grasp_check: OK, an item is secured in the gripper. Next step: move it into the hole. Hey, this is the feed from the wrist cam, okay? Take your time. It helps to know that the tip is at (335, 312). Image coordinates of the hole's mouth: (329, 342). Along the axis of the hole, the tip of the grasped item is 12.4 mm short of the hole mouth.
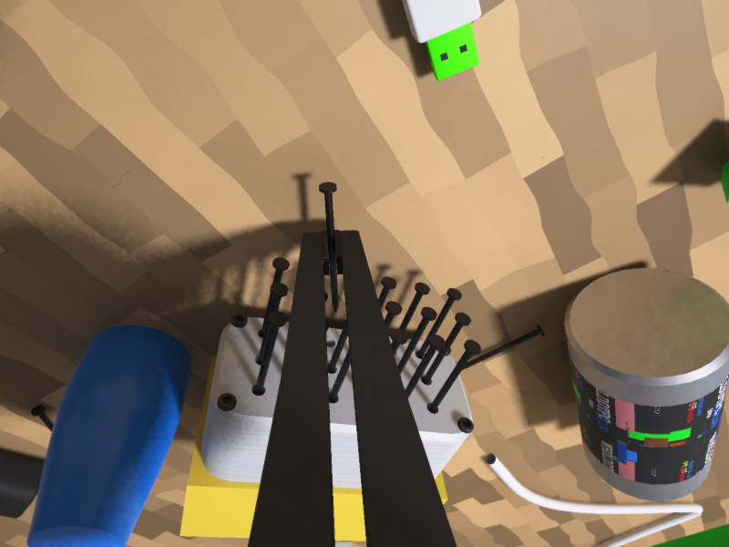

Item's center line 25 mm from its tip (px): (332, 257)
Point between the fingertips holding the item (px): (331, 238)
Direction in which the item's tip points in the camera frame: [0.01, 0.79, 0.62]
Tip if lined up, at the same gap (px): (338, 319)
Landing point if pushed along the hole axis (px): (327, 335)
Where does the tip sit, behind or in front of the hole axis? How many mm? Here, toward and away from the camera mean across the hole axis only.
Behind, 3.0 mm
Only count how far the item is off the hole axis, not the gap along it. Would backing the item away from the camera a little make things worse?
Yes
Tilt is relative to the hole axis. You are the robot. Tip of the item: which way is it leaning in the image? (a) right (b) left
a
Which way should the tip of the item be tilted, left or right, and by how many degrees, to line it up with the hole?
Left, 17.3 degrees
